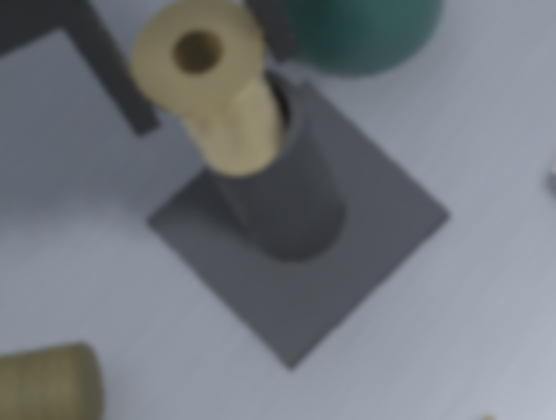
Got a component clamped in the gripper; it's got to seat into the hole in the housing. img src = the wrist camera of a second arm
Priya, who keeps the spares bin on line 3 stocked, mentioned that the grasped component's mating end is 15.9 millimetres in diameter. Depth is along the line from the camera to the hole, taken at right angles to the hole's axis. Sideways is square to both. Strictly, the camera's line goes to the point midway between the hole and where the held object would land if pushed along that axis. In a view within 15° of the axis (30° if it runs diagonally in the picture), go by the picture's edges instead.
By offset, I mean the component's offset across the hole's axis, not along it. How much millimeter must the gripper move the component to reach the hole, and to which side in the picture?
2.2 mm to the right
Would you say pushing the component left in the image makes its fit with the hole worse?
Yes
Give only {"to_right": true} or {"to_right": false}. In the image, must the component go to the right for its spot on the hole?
{"to_right": true}
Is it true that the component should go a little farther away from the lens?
Yes
